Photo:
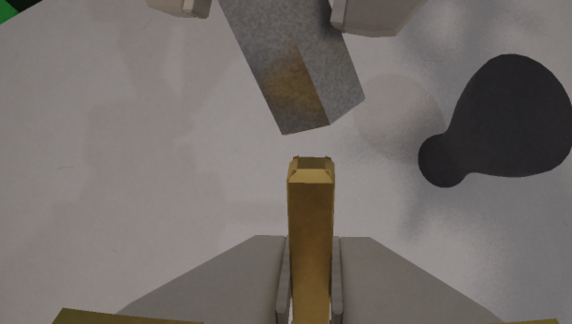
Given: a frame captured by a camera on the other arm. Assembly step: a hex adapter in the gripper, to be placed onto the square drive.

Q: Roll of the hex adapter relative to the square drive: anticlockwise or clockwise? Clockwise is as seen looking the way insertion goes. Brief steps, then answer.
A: Across its leading end, its midline runs from [280, 128] to [358, 94]
Matched to the square drive, that would run from [280, 125] to [360, 96]
So it's rolled about 13° anticlockwise
Final answer: anticlockwise

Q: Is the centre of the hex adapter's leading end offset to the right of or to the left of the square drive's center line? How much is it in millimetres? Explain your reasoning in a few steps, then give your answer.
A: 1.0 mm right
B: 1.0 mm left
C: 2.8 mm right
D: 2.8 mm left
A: Leading end at [319, 110], square drive at [311, 162]
Gap along the axis ≈ 6.3 mm
Pushed straight on, it lands at [318, 152]
Its miss has a component of 7.4 px to the right
Scale that way ≈ 7.27 px/mm
Offset = 7.4 / 7.27 = 1.0 mm
Final answer: A

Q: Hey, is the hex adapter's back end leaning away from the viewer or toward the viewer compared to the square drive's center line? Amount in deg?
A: toward, 2°

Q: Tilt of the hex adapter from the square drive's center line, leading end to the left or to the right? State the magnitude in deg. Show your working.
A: Leading end at [319, 110]
10 mm back along its center line: [290, 43]
If it were straight, that would be at [320, 37]
The difference has a component of 30.0 px to the left
At about 7.96 px/mm, that's 30.0 / 7.96 = 3.8 mm
Its back end leans asin(3.8 / 10) = 22° that way, so its leading end points to the right
Final answer: right, 22°

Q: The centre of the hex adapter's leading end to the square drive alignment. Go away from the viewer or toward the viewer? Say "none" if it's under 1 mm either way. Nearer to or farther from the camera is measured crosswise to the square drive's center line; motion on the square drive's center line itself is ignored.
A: toward

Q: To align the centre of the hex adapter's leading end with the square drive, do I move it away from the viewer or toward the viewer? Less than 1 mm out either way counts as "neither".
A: toward

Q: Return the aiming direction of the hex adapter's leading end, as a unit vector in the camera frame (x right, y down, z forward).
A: [0.36, 0.75, 0.56]

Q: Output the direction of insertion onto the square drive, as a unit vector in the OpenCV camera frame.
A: [-0.02, 0.83, 0.56]

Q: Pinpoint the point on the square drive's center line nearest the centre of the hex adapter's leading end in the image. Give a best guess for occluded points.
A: [311, 118]
